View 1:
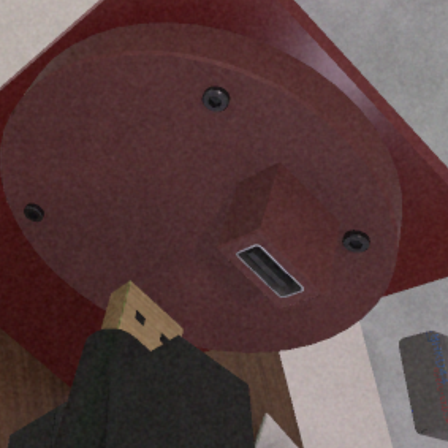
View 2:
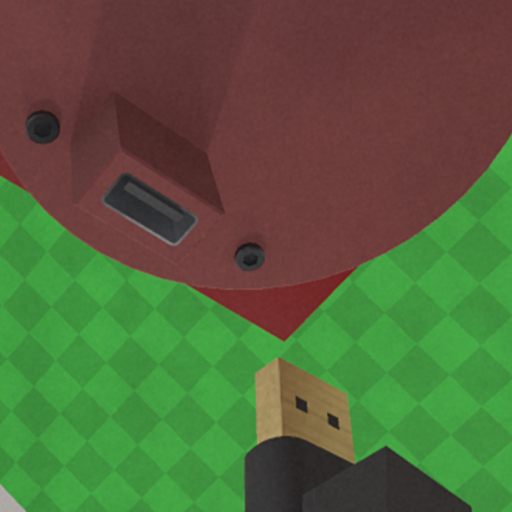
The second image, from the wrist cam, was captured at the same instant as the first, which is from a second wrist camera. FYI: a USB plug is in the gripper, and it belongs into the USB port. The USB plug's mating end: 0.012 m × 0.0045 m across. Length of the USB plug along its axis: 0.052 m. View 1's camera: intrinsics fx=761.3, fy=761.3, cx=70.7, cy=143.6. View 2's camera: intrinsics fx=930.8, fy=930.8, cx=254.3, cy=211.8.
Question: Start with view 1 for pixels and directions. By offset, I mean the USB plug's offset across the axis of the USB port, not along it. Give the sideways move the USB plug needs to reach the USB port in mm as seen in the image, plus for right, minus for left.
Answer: +17 mm
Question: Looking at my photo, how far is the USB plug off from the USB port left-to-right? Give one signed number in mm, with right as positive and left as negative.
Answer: -17 mm
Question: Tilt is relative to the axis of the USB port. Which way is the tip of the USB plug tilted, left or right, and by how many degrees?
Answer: Left, 8 degrees
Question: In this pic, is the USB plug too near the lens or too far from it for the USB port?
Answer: Too near
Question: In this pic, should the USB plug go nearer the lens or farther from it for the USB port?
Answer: Farther
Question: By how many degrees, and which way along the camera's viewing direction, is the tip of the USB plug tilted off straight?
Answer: 13° away from the camera
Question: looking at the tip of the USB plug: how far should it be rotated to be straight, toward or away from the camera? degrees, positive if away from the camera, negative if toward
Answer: -13°
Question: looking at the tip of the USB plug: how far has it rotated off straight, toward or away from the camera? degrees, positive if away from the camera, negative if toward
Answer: +13°
